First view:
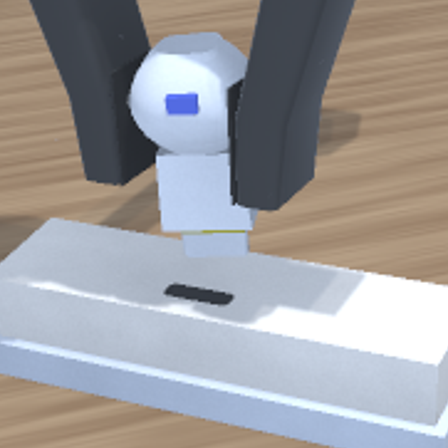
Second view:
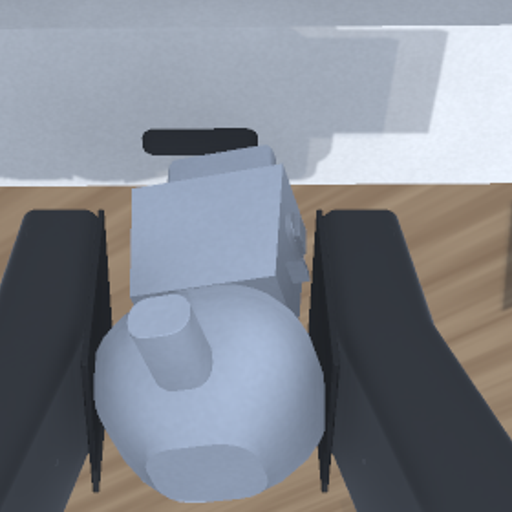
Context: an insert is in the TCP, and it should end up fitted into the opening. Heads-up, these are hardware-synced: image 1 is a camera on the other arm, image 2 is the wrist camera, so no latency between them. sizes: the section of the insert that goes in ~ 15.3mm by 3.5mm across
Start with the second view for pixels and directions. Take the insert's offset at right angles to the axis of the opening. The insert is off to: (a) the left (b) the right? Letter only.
b
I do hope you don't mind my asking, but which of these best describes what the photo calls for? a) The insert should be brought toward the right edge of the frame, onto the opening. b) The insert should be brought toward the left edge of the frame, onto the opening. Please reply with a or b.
b
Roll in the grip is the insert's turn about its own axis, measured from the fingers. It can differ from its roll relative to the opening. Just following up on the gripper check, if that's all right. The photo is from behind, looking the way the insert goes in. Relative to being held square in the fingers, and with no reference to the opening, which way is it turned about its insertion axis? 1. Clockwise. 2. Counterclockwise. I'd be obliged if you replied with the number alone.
2
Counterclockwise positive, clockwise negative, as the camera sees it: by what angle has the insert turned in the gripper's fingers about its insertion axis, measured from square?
16°
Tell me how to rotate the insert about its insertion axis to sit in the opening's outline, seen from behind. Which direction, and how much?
Clockwise, 15 degrees
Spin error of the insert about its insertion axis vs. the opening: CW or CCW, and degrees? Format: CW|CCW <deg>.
CCW 15
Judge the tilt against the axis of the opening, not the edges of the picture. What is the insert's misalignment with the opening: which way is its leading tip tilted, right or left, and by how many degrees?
Right, 3 degrees
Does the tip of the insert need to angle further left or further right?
Further left
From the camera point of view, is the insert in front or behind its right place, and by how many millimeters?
In front, 5.1 mm
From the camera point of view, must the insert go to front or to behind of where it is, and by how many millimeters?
To behind, 5.1 mm
